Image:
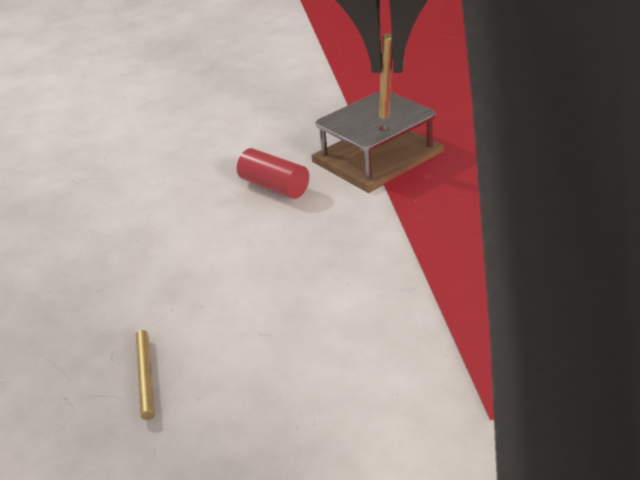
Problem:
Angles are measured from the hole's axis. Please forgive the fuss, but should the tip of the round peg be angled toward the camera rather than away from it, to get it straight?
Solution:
Yes

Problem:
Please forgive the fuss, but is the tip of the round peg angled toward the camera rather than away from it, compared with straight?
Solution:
No

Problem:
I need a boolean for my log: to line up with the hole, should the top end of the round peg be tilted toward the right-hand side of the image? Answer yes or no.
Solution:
no

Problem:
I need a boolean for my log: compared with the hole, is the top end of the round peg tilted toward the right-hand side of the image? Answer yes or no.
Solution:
yes
